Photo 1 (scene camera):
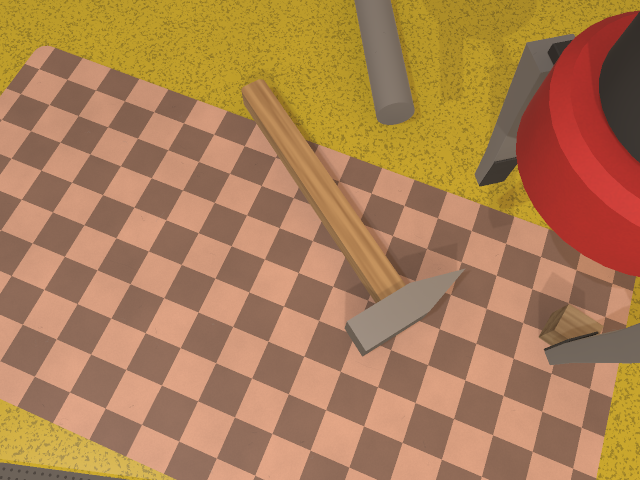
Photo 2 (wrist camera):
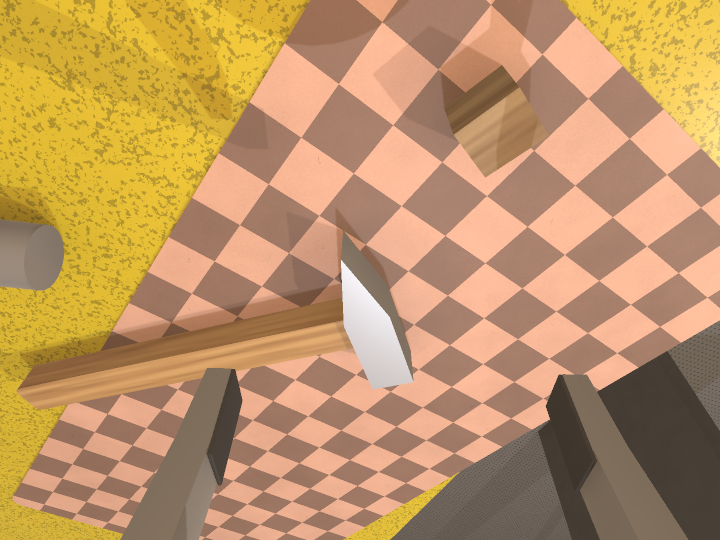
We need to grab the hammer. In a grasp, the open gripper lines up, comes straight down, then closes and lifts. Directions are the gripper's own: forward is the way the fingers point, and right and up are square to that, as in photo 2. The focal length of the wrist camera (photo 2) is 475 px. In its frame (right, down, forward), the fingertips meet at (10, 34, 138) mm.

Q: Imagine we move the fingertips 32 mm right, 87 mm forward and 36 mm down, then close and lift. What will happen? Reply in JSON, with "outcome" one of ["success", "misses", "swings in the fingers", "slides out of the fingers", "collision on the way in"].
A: {"outcome": "collision on the way in"}

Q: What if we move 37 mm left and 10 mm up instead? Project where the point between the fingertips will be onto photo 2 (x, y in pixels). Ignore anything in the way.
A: (263, 363)

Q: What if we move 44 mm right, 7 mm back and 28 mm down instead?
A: (530, 465)

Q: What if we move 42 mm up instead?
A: (404, 274)

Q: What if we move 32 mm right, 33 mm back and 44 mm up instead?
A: (593, 385)
